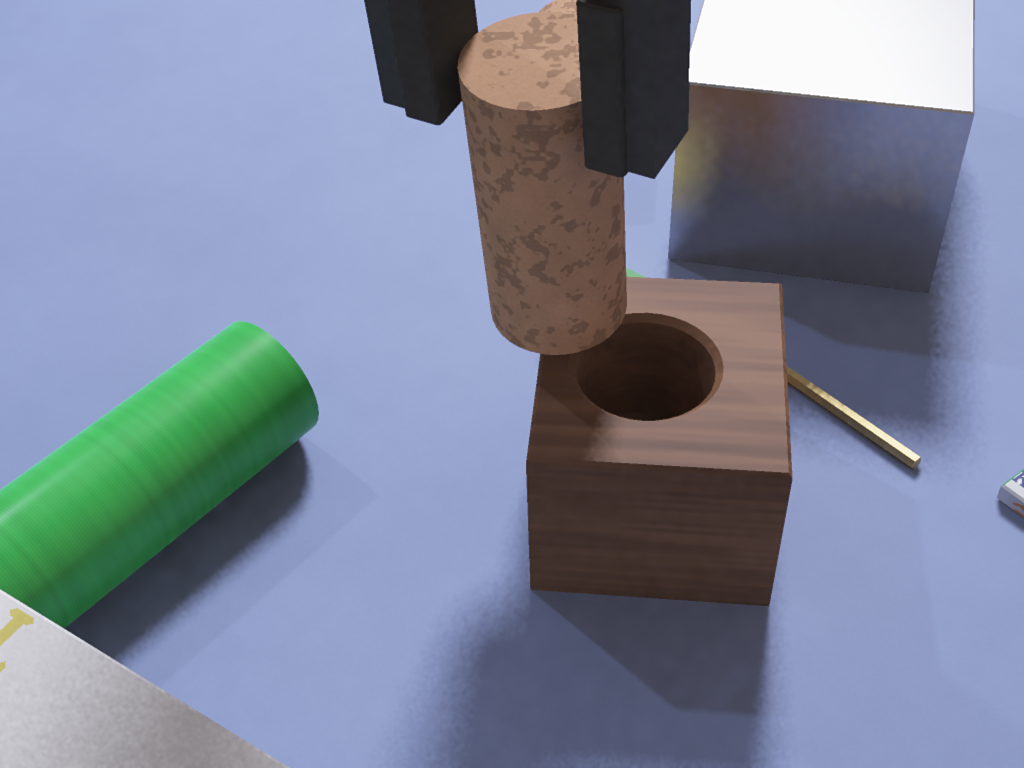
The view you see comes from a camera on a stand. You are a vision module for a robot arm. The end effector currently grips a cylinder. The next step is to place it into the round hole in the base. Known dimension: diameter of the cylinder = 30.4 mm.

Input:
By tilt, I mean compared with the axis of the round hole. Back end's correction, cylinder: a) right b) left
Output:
a
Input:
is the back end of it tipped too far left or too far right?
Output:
left
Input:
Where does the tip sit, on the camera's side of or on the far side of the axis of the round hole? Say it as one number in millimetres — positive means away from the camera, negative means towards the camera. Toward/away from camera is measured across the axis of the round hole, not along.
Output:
+9.9
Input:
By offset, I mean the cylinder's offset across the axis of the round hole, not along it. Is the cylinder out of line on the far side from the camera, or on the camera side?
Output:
On the far side from the camera, 9.9 mm.
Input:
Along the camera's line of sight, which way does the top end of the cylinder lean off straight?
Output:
Toward the camera
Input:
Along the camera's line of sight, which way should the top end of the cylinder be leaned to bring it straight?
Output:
Away from the camera
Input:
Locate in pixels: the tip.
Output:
[558, 304]
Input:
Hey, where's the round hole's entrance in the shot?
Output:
[645, 364]
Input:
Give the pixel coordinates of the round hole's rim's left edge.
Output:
[575, 363]
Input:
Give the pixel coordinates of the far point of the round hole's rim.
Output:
[645, 317]
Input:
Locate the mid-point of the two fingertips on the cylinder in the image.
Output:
[532, 120]
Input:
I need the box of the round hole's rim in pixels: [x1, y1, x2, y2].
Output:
[575, 317, 715, 415]
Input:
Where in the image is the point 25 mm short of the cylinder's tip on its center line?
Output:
[551, 220]
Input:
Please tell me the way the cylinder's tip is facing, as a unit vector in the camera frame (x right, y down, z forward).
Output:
[0.08, 0.65, 0.75]
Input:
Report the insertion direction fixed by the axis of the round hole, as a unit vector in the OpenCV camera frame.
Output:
[0.03, 0.70, 0.71]
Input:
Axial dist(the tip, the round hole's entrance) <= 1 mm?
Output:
no
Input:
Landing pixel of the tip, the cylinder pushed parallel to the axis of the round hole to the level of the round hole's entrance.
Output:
[558, 332]
